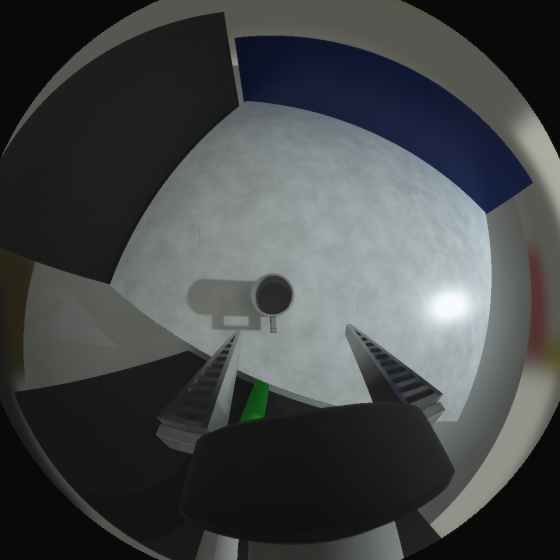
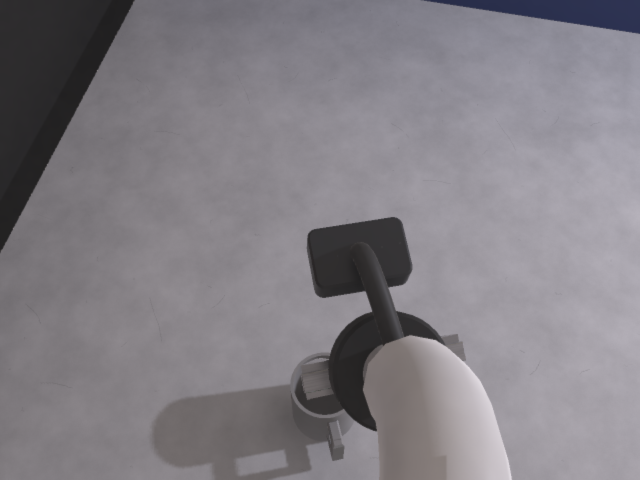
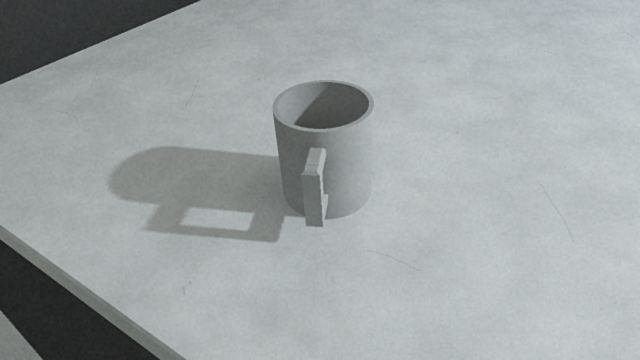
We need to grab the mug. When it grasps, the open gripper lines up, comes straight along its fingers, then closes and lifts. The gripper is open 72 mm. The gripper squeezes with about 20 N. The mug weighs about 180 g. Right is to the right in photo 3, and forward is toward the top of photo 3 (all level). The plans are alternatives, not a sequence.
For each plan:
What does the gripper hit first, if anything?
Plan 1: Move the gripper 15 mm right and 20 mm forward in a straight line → Nothing
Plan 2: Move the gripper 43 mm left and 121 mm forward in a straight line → Nothing
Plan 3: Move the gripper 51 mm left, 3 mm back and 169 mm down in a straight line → Nothing
